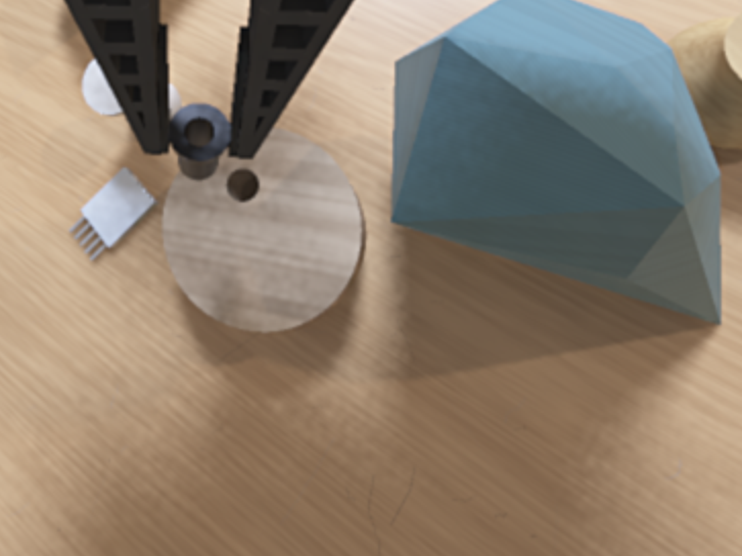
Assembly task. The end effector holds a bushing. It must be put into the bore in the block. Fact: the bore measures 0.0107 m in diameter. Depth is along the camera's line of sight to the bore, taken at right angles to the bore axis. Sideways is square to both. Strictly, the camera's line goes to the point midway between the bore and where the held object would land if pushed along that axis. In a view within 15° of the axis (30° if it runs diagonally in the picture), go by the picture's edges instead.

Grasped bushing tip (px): [198, 160]
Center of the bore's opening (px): [242, 185]
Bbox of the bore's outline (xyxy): [226, 168, 259, 202]
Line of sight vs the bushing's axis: 19°
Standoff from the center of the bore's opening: 46.1 mm
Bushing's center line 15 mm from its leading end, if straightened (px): [178, 150]
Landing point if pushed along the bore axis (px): [242, 185]

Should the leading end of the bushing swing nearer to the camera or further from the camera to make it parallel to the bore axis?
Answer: Nearer

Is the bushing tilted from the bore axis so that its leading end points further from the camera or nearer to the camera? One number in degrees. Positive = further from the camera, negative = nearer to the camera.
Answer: 12

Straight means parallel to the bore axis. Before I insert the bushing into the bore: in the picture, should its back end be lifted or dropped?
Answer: Dropped

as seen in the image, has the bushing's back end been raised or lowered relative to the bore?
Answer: it's been raised.
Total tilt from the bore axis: 20°
